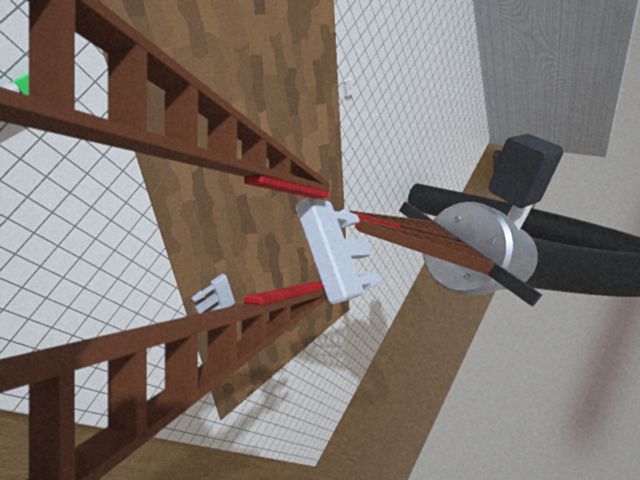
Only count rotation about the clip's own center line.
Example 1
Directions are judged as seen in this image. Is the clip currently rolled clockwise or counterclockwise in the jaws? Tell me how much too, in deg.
counterclockwise, 23°

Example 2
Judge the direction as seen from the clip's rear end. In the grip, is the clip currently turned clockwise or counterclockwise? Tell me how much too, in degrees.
counterclockwise, 23°

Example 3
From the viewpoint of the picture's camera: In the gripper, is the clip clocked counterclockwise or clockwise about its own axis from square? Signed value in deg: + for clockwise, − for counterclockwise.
-23

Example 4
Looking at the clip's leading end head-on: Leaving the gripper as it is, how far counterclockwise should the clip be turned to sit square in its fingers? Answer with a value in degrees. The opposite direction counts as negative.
23
